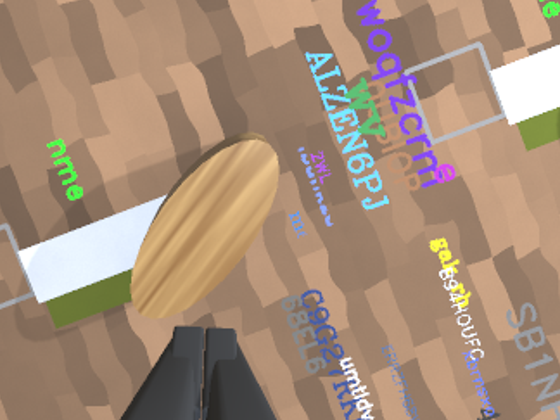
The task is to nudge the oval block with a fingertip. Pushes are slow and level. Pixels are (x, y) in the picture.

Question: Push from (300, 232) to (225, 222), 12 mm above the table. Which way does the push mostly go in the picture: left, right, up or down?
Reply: left

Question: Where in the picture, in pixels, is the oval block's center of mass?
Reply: (205, 220)

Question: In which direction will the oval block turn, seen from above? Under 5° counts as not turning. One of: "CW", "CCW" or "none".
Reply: none
